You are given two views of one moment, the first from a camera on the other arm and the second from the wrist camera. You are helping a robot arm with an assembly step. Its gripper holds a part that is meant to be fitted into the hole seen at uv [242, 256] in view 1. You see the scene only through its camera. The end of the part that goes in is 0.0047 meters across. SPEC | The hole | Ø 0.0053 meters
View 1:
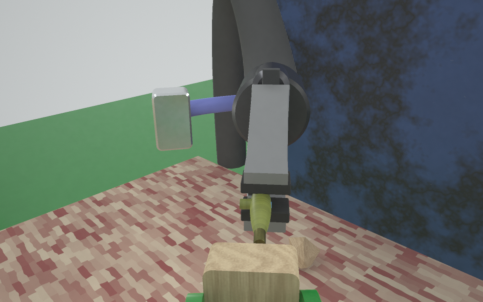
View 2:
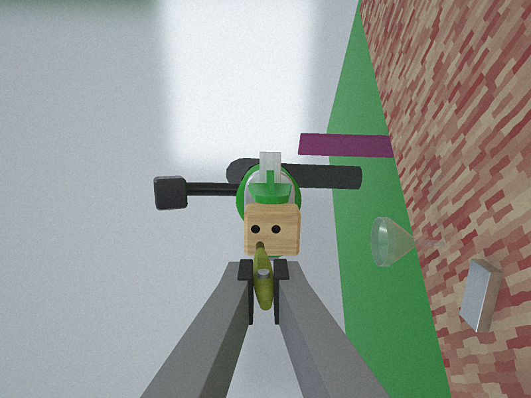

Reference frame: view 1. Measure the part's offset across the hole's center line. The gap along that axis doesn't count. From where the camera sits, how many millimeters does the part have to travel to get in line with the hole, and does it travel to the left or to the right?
5.3 mm, to the left
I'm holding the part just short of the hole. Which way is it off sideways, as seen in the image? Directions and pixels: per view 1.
Right.
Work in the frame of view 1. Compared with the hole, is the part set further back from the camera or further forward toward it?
Further back
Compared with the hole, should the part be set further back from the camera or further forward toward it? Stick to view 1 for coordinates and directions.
Further forward
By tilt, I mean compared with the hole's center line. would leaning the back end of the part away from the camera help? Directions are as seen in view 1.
no
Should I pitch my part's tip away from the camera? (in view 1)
Yes.
